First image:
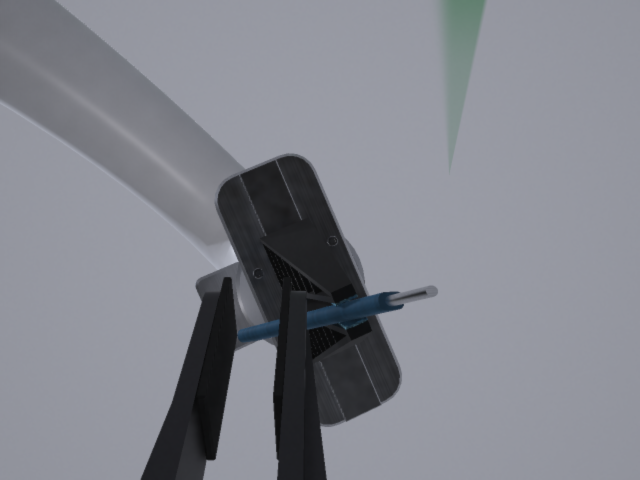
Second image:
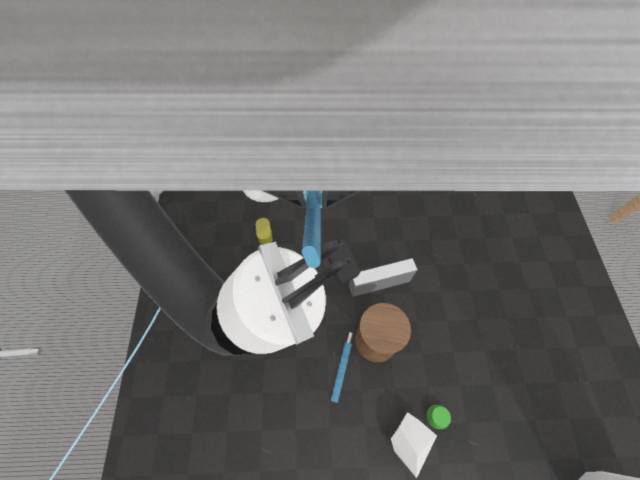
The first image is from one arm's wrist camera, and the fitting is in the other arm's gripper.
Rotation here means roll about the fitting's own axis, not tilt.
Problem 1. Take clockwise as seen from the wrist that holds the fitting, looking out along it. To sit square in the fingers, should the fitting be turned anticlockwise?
No

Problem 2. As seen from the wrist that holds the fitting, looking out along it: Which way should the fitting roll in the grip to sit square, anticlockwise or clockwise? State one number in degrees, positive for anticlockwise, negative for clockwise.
-19
